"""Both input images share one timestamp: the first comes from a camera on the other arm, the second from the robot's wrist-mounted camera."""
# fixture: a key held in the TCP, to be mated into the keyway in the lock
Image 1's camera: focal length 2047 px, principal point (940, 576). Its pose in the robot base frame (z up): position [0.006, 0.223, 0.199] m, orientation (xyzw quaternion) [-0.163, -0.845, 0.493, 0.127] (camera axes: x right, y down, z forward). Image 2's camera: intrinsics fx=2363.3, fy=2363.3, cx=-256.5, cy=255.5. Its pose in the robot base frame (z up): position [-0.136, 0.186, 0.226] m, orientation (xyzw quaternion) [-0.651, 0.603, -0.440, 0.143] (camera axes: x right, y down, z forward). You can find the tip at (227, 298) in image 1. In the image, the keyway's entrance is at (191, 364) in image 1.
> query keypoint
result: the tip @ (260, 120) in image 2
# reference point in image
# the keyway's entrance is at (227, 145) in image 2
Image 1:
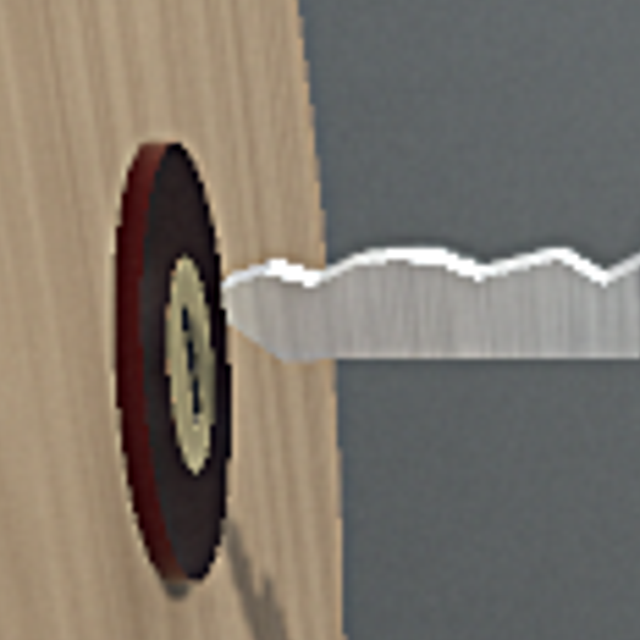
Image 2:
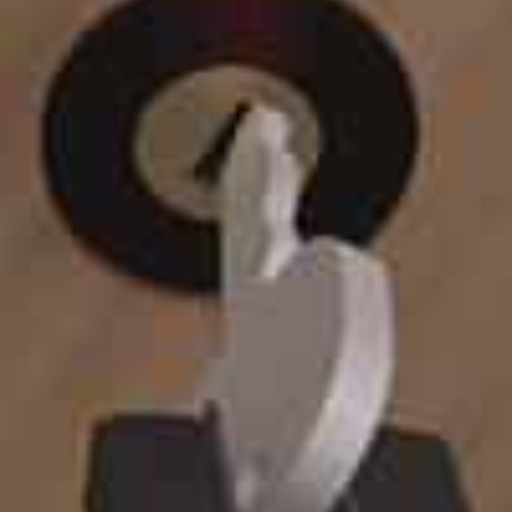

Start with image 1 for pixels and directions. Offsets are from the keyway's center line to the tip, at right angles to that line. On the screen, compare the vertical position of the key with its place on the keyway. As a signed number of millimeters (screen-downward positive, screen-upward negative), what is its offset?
-4 mm

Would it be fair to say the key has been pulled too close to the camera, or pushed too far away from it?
pulled

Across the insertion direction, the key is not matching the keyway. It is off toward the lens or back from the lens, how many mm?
Toward the lens, 2 mm.

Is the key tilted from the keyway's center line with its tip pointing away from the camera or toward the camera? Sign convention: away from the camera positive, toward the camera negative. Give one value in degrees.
3.2

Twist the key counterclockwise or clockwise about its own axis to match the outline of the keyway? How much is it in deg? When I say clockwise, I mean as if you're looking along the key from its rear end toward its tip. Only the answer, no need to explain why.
0.9° clockwise
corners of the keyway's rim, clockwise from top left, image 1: (186, 300), (201, 413), (195, 428), (180, 314)
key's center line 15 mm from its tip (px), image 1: (467, 297)
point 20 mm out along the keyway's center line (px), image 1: (507, 361)
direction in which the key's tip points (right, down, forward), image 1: [-0.99, 0.02, -0.10]
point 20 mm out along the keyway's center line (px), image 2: (238, 301)
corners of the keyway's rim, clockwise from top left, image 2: (240, 99), (268, 112), (213, 189), (186, 177)
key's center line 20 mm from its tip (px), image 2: (265, 268)
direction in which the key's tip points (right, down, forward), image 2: [0.16, -0.54, 0.83]
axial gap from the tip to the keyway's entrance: 3 mm
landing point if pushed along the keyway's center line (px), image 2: (258, 100)
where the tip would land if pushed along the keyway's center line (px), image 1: (182, 298)
